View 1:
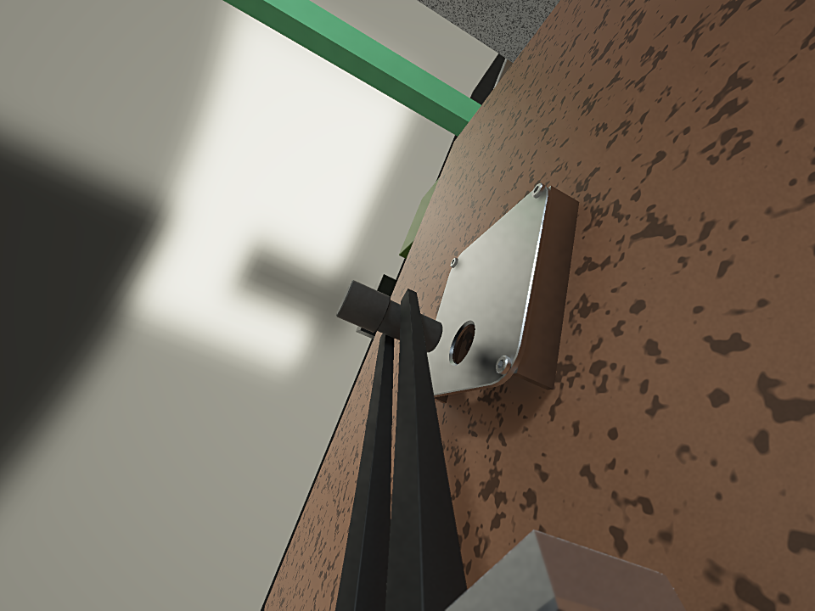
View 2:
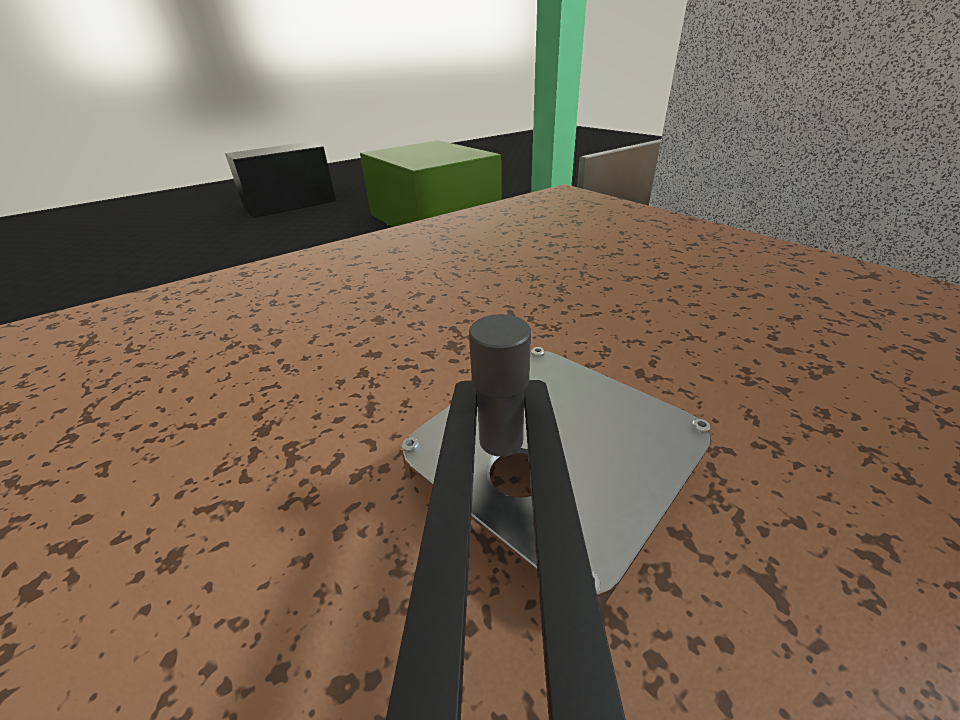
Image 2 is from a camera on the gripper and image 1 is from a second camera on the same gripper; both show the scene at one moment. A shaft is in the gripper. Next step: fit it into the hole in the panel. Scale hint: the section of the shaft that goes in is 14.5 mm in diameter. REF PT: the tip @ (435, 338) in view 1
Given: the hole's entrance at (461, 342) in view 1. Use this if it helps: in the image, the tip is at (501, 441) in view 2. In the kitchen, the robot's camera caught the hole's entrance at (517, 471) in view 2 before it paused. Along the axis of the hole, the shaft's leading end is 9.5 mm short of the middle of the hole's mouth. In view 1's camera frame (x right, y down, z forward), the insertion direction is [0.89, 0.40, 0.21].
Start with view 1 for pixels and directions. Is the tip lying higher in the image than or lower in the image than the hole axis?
lower

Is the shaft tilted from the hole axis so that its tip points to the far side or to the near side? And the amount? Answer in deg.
0°

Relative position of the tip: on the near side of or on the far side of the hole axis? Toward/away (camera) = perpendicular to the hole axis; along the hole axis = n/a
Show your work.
View 1: tip at (435, 338), hole at (461, 342)
View 2: tip at (501, 441), hole at (517, 471)
Let g be the gap along the axis, d the offset away from view 1's camera, and s the offset downward in view 1
s ≈ 2.7 mm
In view 1 it looks 11.2 mm out along the axis: 0.92 g + 0.38 d = 11.2
In view 2 it looks -5.6 mm across the axis (right is positive): -0.5 d - 0.87 s = -5.6
Solving: g = 9.5 mm, d = 6.5 mm
So: far side

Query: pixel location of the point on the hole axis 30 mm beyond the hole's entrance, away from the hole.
(399, 315)

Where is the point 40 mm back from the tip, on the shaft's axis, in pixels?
(352, 301)

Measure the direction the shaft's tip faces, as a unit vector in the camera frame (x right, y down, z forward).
[0.89, 0.40, 0.21]

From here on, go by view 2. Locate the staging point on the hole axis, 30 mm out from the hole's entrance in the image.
(518, 404)

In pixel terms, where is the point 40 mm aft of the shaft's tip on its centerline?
(499, 340)

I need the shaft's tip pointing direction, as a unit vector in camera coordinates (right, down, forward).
[0.04, 0.81, 0.58]

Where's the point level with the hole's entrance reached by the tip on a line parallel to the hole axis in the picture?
(501, 460)

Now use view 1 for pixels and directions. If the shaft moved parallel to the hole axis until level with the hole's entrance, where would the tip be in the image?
(453, 346)

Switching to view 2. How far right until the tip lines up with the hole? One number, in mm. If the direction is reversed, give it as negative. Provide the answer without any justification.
5.5
